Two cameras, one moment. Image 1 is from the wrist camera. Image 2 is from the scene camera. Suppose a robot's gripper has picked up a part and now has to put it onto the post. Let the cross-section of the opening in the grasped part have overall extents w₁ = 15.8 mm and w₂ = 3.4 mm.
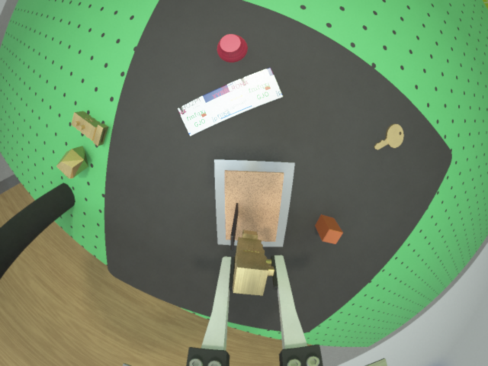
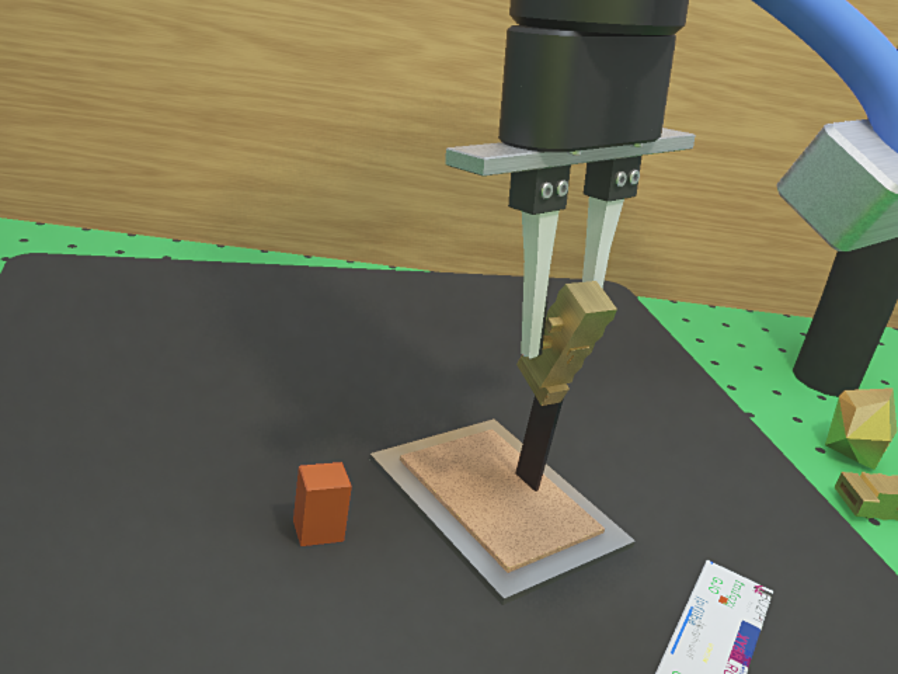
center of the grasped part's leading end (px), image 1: (247, 245)
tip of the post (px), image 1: (231, 243)
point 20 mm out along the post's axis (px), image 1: (229, 261)
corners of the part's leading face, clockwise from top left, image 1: (242, 229), (257, 231), (252, 259), (238, 257)
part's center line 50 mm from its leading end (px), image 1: (250, 279)
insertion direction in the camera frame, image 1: [0.04, -0.37, 0.93]
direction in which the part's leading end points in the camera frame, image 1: [-0.01, -0.05, 1.00]
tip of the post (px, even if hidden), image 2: (552, 381)
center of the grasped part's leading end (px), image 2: (538, 383)
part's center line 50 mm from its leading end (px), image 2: (588, 301)
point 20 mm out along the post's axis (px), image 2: (563, 341)
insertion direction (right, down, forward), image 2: [-0.16, 0.87, 0.46]
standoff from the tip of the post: 3.8 mm
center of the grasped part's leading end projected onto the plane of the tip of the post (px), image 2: (536, 390)
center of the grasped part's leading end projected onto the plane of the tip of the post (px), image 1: (248, 241)
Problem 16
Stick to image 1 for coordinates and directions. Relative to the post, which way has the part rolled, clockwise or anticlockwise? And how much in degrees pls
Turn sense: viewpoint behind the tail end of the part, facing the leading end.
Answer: clockwise, 6°
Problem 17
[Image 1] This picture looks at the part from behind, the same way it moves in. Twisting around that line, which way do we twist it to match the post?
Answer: Counterclockwise.
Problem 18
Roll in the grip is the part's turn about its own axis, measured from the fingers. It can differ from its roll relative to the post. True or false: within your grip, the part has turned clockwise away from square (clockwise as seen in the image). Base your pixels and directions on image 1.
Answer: True
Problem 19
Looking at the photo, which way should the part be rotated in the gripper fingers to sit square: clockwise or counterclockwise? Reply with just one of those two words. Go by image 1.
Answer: counterclockwise
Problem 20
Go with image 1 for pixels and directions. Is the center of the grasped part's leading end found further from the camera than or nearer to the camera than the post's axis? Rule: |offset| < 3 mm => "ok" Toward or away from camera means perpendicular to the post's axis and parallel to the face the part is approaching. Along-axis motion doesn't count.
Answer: nearer
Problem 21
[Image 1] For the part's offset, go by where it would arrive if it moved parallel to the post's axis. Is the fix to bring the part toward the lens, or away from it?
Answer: Away from the lens, 3.7 mm.
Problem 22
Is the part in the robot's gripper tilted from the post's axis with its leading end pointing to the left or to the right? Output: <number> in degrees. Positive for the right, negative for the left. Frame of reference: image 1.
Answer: -1
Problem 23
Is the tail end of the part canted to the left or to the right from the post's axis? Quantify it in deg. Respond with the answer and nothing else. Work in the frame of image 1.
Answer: right, 1°
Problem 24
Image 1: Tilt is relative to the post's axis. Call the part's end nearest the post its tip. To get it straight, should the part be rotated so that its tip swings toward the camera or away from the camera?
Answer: Toward the camera
